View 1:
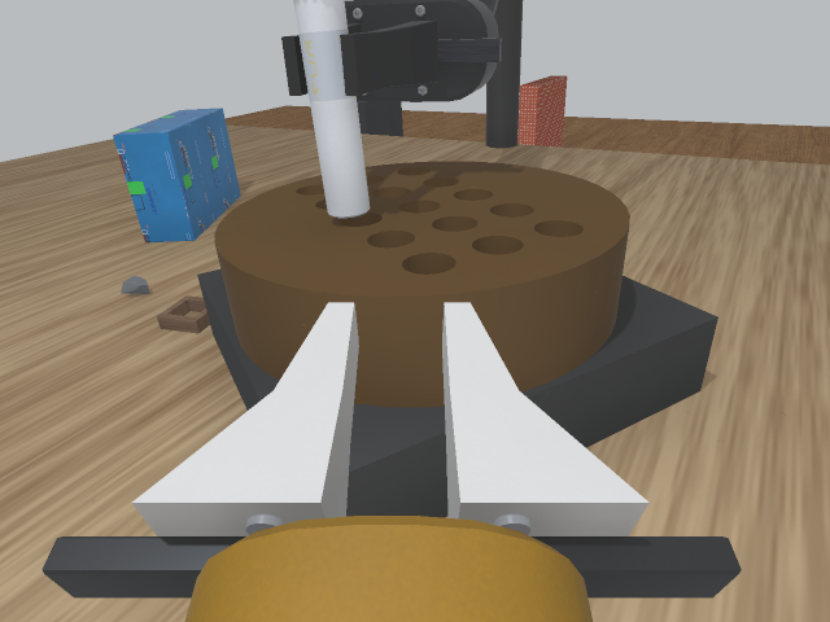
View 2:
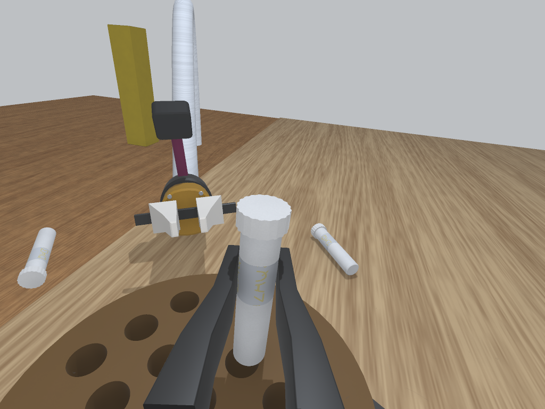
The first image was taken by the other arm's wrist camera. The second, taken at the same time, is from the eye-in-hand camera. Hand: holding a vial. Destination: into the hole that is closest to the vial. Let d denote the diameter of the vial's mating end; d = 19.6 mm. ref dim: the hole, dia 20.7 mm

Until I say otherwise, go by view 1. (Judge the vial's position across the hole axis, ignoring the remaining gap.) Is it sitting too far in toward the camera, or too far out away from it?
Too far in toward the camera
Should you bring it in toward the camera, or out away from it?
Out away from it
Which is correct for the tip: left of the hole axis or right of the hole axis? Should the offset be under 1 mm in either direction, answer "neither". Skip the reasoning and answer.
left
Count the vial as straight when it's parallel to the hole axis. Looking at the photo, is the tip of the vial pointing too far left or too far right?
It's pointing too far right.
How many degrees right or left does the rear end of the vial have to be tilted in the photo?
2° right.
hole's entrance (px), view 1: [360, 219]
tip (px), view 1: [349, 212]
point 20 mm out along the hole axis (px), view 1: [356, 176]
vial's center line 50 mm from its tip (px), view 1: [332, 97]
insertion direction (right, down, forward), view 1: [0.05, 0.88, 0.47]
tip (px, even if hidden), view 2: [249, 351]
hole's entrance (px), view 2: [242, 360]
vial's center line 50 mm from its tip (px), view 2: [255, 291]
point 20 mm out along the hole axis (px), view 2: [243, 339]
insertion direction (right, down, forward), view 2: [-0.08, 0.88, 0.46]
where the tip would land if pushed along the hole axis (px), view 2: [248, 355]
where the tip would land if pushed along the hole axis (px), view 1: [350, 221]
